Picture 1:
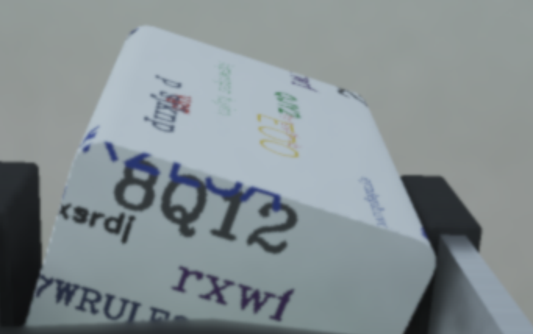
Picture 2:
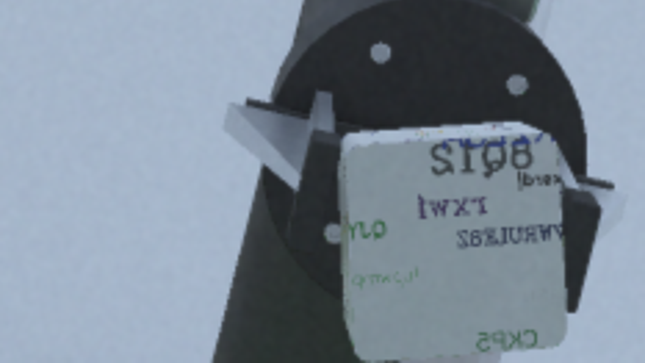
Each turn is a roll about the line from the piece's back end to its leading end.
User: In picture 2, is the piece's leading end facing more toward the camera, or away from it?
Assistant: Toward
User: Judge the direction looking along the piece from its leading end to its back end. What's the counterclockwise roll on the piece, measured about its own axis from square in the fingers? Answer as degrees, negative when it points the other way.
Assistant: +17
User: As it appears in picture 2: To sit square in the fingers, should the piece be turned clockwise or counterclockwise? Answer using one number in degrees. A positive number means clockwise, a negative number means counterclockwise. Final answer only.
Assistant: +17
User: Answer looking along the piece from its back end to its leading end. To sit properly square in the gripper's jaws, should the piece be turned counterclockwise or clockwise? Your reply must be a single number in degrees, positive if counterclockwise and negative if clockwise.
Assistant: +17
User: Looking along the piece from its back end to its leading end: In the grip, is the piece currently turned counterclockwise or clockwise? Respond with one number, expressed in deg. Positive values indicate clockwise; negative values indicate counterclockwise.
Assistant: +17
